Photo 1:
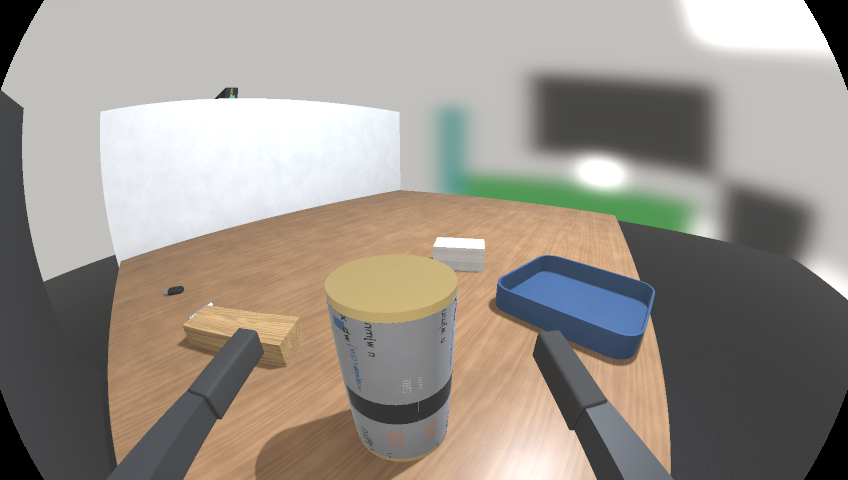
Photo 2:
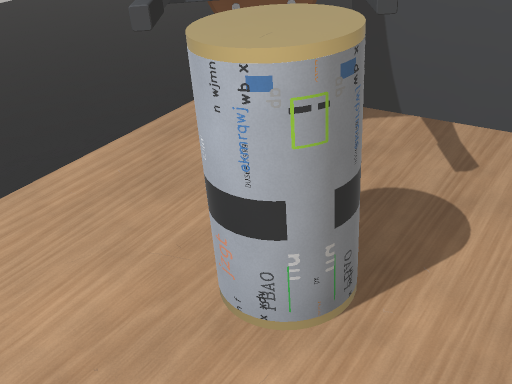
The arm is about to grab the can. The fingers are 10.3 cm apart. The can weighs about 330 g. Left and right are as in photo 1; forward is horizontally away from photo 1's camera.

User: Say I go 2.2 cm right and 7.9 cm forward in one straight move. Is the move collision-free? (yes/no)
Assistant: no
